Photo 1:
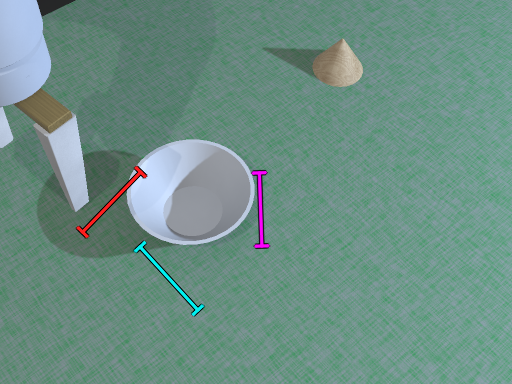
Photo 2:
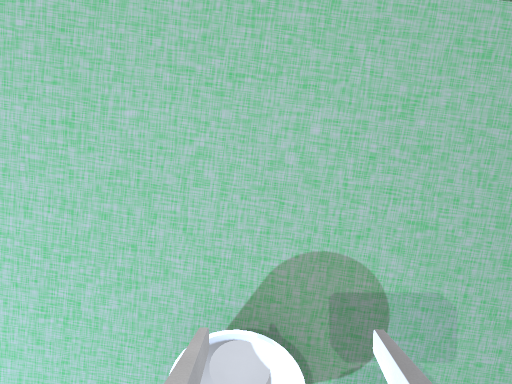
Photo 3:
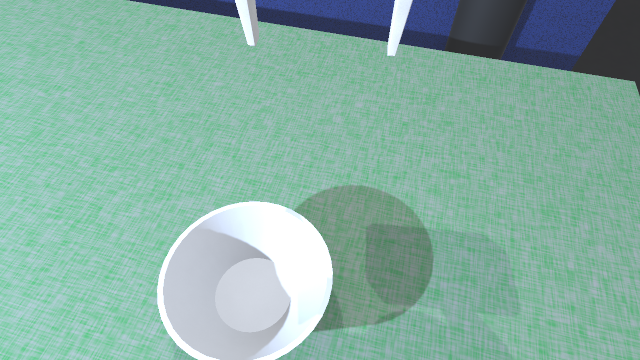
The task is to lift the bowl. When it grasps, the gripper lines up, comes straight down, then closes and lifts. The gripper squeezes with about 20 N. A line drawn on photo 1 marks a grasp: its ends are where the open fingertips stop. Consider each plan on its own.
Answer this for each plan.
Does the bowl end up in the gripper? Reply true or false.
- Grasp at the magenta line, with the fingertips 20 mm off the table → false
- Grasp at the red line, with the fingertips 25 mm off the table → false
